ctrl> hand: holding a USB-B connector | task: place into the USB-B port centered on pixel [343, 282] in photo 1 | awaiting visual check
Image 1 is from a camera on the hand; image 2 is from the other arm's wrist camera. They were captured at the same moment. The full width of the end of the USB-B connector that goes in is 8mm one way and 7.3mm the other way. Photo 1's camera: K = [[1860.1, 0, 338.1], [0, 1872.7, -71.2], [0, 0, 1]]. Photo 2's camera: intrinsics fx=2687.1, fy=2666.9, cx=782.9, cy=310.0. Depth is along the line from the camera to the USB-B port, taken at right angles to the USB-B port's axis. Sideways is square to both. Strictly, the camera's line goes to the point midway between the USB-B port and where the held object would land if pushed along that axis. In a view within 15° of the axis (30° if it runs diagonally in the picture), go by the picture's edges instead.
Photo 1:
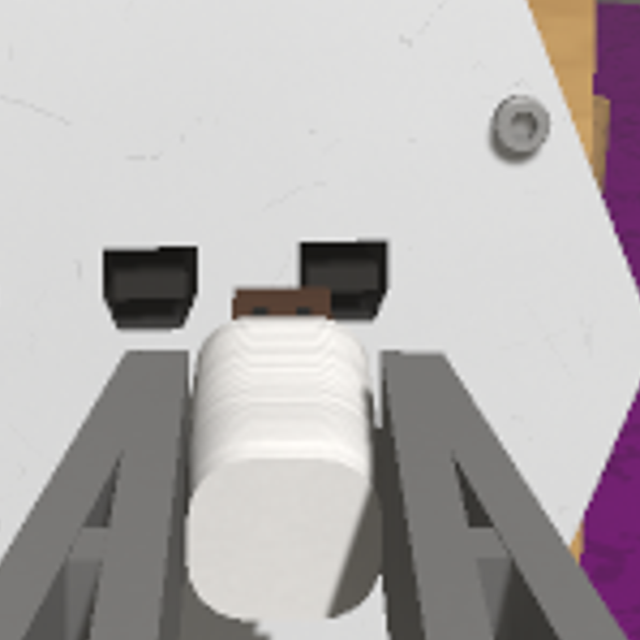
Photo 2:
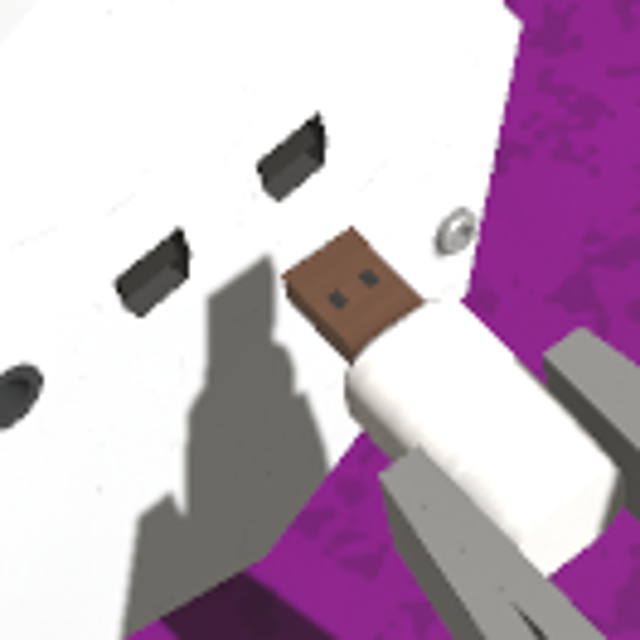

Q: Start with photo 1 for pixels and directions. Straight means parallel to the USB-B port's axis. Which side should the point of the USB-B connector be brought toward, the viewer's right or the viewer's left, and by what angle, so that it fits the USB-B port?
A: The viewer's left, 7.8°
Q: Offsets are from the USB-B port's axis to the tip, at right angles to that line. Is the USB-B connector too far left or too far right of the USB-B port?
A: left
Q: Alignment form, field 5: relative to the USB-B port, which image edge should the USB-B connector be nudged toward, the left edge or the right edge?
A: Right edge
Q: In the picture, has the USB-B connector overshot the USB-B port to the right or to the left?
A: It has overshot to the left.
